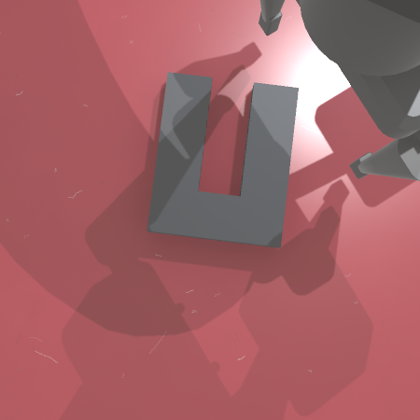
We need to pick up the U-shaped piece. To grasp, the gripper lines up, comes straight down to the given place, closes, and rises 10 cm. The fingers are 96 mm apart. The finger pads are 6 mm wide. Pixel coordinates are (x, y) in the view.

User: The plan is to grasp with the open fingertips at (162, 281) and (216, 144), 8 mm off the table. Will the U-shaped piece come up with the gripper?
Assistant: Yes
